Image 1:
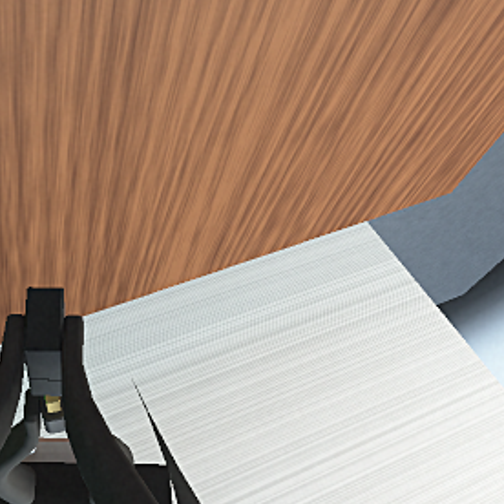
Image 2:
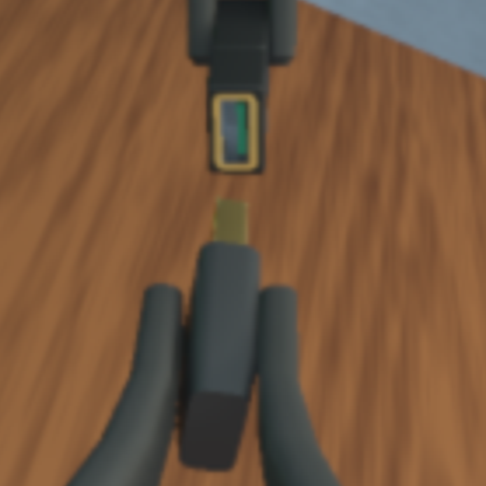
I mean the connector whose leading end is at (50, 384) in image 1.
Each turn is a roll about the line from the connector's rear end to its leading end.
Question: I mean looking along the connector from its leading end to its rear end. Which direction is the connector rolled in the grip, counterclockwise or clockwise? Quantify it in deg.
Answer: 10° counterclockwise
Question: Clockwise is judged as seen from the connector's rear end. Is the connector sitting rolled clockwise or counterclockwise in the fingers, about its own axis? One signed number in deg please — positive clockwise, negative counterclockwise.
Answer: 10
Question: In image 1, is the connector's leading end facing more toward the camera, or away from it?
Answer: toward
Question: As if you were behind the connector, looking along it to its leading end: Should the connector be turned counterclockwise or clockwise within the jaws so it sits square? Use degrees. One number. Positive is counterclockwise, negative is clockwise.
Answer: 10
